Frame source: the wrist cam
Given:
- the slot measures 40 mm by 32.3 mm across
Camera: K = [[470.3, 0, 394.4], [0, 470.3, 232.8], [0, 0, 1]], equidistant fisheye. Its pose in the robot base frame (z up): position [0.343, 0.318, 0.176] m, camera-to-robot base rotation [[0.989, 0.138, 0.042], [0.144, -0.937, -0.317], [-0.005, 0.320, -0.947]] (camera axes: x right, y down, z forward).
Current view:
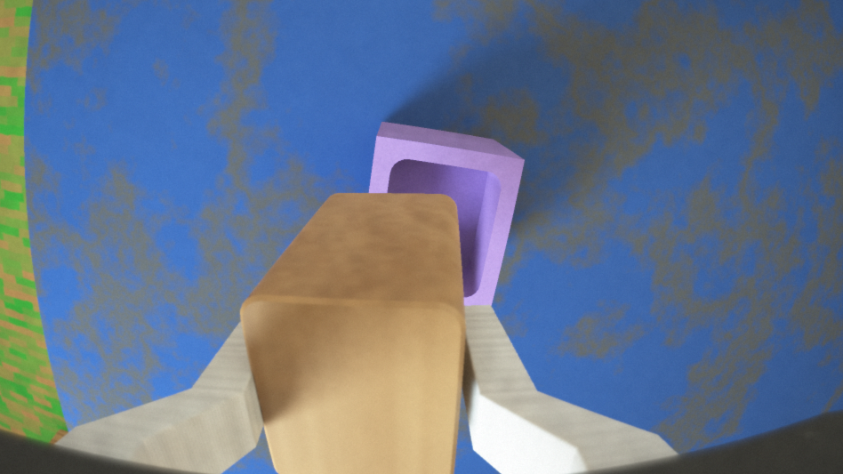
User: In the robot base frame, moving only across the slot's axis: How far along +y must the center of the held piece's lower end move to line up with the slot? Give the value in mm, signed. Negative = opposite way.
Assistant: +2.4
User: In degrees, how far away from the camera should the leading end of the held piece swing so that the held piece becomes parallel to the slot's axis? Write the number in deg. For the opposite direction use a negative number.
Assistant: +1
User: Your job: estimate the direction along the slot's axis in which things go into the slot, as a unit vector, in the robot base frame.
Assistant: [0.00, 0.00, -1.00]
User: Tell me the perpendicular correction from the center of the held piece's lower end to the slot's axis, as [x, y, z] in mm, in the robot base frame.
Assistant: [12.9, 2.4, 0.0]
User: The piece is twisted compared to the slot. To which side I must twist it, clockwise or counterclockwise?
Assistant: Clockwise
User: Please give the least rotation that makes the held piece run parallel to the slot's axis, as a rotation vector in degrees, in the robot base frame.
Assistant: [-3, 5, 0]
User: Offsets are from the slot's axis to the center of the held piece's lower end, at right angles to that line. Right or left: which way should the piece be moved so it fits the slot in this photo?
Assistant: right
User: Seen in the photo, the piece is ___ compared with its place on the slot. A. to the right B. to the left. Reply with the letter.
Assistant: B
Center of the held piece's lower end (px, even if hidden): [391, 269]
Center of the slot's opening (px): [437, 231]
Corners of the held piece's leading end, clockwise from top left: [326, 194], [454, 196], [449, 336], [337, 331]
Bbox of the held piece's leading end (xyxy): [326, 194, 454, 336]
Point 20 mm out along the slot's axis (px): [443, 257]
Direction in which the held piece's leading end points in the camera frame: [0.10, -0.35, 0.93]
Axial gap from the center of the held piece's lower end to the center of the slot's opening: 26.9 mm
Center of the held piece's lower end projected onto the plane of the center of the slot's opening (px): [392, 233]
